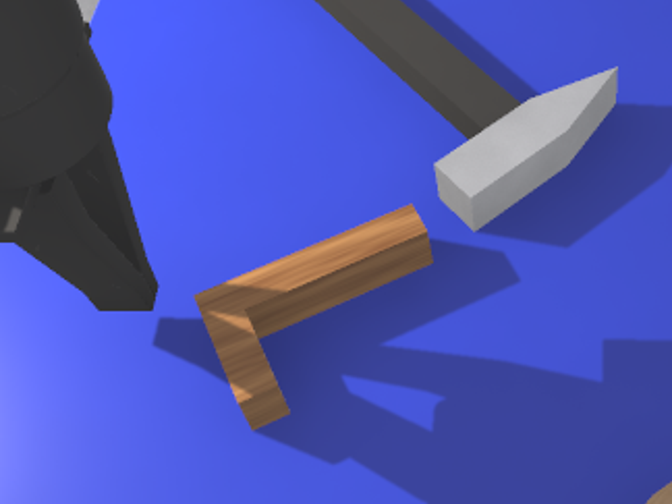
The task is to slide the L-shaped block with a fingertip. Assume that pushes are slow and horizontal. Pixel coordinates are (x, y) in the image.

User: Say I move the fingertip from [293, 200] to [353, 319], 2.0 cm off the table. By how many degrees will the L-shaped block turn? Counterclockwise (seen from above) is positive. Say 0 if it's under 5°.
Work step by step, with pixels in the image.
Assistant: In the image, it goes mostly down.
The center of mass is at [298, 303]. Projected to the push's height, it's at [295, 294].
The push's line passes right of the center of mass.
Pushing down, right of the center of mass, turns it clockwise.
Answer: -47
